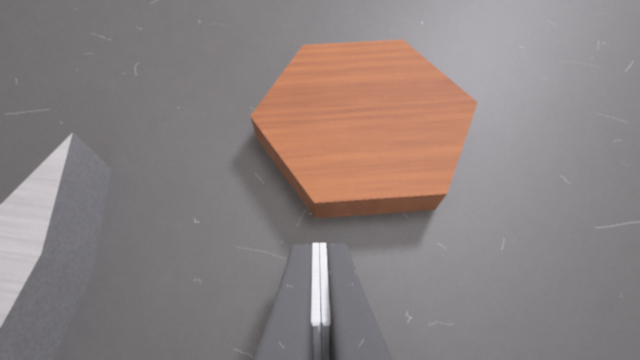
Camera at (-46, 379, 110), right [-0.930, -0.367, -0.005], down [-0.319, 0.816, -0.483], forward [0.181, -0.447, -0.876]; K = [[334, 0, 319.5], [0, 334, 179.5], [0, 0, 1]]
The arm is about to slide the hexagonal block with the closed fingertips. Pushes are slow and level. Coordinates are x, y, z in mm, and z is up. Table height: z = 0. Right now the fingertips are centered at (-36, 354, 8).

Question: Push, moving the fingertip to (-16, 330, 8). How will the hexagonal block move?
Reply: It slides, and turns clockwise by about 15° (seen from above).

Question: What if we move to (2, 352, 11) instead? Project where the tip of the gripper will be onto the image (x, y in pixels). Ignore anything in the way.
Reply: (212, 212)

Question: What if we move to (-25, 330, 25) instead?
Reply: (315, 158)

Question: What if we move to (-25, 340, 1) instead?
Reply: (304, 220)
